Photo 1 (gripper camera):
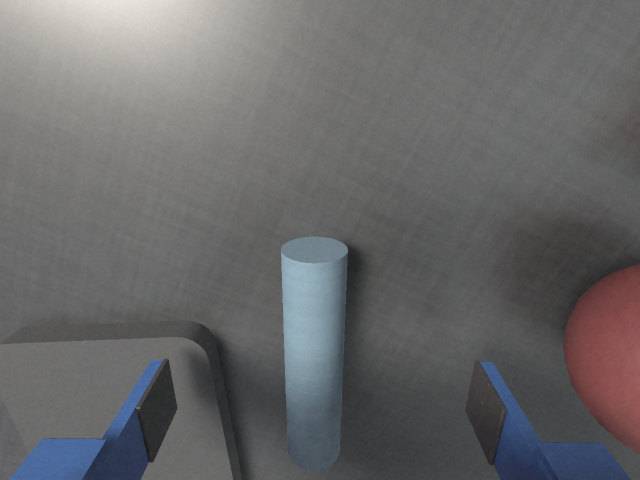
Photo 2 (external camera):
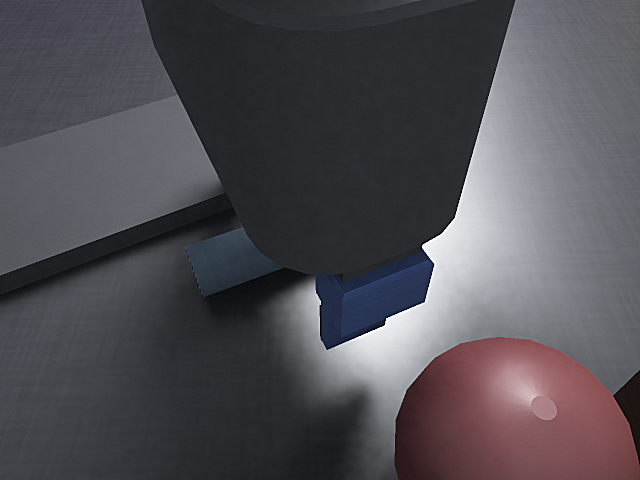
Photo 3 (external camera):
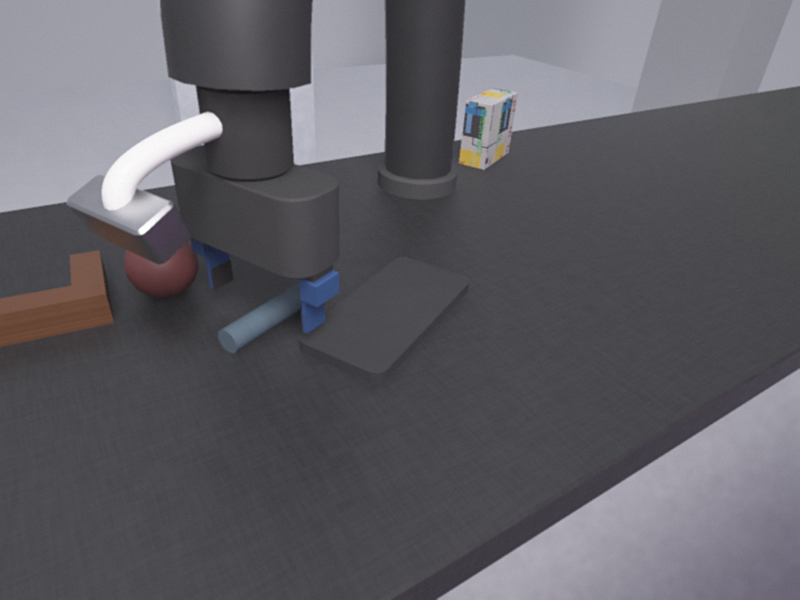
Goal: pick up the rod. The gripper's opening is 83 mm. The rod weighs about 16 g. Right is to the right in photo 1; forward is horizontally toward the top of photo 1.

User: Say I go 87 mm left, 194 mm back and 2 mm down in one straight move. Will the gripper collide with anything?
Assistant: No.
